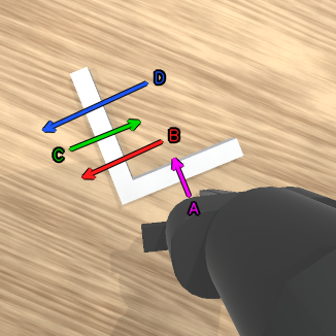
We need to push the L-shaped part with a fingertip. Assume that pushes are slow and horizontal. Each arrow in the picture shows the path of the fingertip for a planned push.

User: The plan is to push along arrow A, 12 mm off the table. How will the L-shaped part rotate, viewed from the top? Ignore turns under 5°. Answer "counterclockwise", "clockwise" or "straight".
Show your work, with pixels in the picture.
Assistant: The push goes from (189, 195) to (174, 159).
In the picture, it goes mostly up.
The center of mass is at (141, 149).
The push's line passes right of the center of mass.
Pushing up, right of the center of mass, turns it counterclockwise.
Answer: counterclockwise
